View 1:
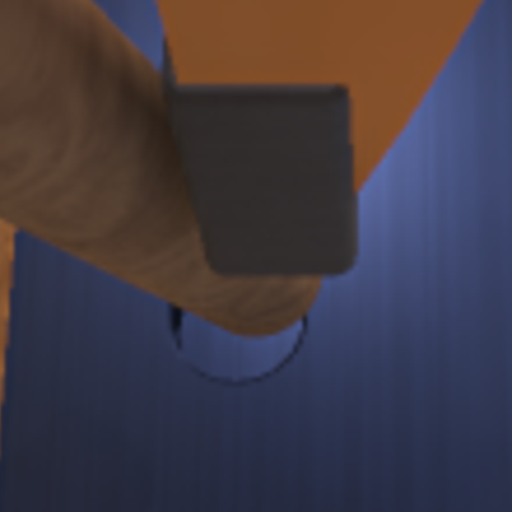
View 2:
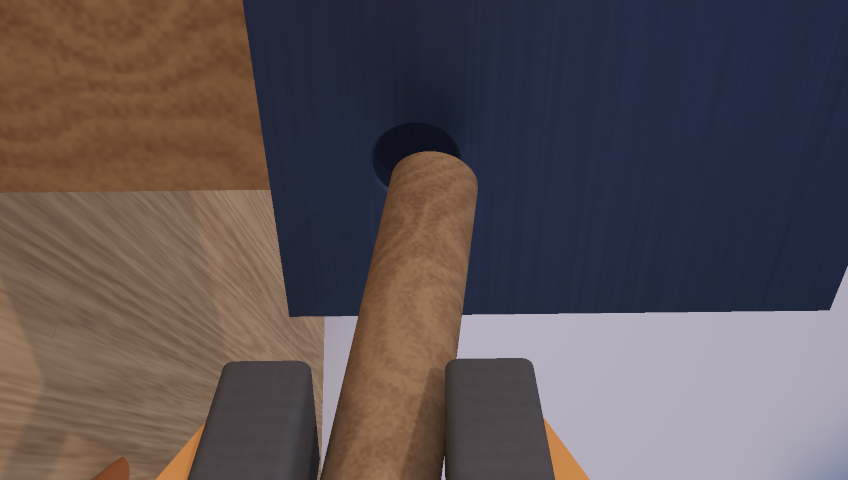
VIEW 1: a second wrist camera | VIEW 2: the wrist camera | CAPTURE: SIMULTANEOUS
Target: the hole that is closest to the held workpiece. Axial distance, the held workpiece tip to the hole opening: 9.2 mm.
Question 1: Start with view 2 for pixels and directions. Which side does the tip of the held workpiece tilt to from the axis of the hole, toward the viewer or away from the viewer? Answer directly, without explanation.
Toward

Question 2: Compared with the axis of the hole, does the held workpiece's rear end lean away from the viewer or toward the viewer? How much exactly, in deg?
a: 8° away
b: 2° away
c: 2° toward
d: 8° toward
a

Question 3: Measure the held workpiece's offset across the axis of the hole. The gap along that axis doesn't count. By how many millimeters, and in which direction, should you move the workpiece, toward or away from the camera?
1.9 mm away from the camera

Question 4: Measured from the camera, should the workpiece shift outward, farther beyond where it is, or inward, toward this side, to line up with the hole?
Outward

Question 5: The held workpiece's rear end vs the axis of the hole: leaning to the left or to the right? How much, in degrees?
Left, 8°

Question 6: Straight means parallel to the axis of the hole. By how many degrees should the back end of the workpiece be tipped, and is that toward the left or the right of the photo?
8°, toward the right.

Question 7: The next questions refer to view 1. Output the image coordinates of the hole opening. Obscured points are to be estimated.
x=236, y=315

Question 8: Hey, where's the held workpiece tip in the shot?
x=256, y=270

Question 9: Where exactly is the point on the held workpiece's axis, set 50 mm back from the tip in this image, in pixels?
x=70, y=133

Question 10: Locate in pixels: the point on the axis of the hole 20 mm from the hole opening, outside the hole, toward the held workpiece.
x=214, y=254

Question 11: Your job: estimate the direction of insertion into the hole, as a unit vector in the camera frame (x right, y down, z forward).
[0.01, 0.30, 0.95]

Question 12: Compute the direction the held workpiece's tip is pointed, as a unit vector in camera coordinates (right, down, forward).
[0.14, 0.16, 0.98]

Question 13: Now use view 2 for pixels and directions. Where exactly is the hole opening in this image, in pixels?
x=415, y=162

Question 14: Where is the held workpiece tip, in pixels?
x=434, y=185

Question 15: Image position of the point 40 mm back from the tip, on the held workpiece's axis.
x=393, y=413

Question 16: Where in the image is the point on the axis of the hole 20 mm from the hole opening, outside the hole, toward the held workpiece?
x=415, y=239

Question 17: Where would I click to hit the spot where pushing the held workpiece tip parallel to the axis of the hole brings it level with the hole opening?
x=433, y=152

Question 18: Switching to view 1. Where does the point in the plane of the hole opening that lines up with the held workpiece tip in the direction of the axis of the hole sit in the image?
x=264, y=297

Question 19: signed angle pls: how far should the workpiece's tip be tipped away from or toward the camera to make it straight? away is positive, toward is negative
-5°

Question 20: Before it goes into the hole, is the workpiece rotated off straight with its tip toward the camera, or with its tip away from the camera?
It's rotated with its tip away from the camera.
